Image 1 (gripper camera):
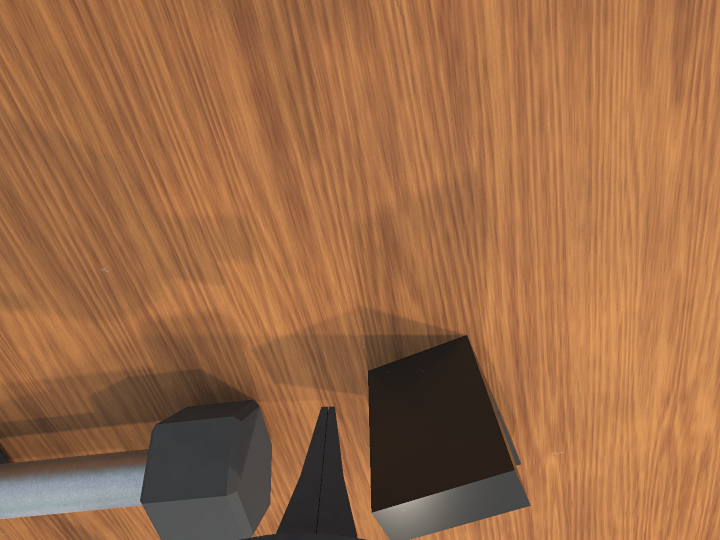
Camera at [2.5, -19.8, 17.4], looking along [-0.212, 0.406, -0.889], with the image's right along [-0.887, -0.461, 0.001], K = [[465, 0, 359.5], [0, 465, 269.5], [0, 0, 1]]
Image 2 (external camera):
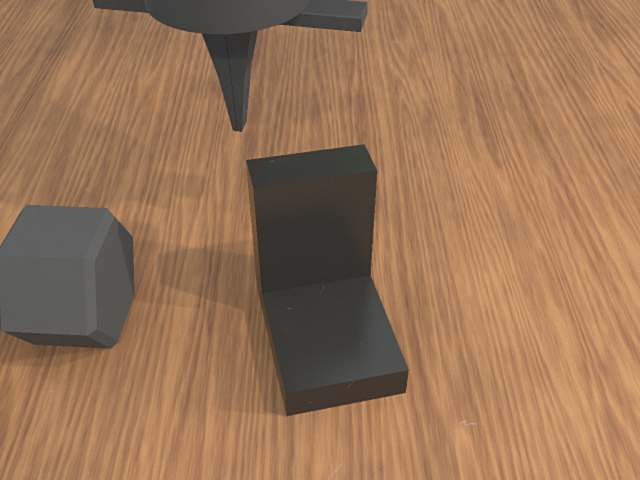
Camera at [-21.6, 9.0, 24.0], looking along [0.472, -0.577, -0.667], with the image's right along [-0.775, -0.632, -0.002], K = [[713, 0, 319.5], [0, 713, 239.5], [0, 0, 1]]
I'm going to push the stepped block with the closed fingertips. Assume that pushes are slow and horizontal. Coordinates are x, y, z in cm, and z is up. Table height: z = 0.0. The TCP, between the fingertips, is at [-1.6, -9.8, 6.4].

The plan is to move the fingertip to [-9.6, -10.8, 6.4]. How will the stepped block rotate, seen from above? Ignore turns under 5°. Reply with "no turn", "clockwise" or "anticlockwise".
clockwise

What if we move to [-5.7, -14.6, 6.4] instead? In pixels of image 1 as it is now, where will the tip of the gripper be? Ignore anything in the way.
[525, 352]

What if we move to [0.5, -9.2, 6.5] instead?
[258, 404]

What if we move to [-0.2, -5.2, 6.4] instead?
[235, 486]

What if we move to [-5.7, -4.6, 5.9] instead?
[365, 529]

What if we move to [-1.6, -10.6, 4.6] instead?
[342, 358]

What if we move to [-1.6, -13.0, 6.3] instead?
[377, 337]

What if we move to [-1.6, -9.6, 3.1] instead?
[331, 353]
